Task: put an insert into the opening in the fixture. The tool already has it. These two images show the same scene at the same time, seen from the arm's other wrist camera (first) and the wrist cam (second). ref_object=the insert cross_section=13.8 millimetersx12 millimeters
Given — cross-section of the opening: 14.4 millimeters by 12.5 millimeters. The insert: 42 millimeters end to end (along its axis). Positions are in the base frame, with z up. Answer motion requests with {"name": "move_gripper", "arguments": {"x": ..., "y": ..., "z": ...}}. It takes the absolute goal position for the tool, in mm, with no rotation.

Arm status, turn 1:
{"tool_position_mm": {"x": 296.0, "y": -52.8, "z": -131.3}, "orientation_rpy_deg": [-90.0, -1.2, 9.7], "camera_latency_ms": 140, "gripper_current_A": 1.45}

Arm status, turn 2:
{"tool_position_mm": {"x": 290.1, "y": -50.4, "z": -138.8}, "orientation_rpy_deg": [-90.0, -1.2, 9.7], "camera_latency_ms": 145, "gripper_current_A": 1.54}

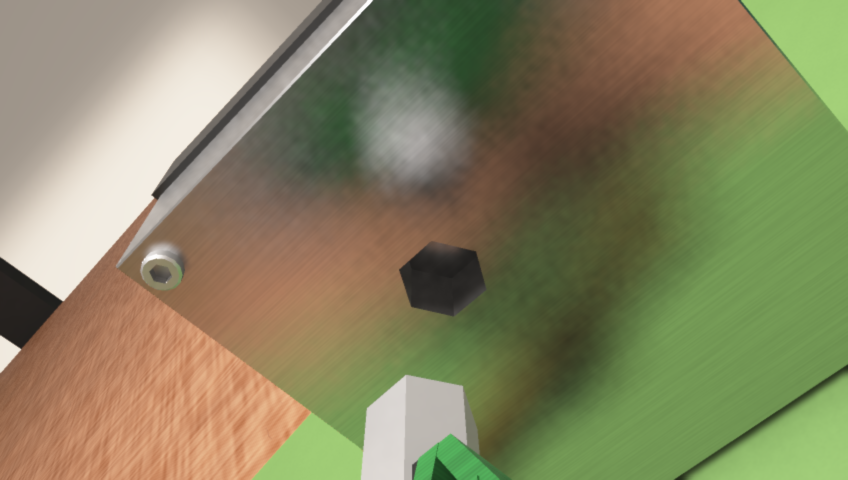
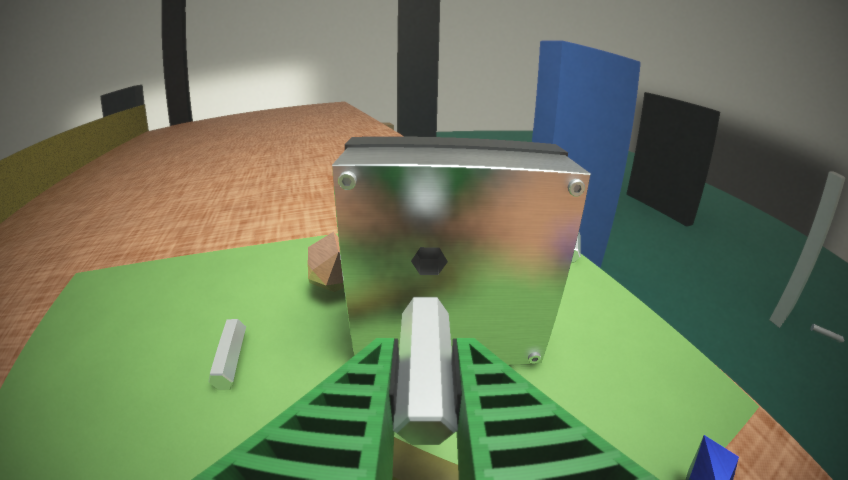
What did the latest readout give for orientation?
[-90.0, -1.2, 9.7]
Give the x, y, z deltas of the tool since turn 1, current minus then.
{"x": -5.9, "y": 2.4, "z": -7.5}
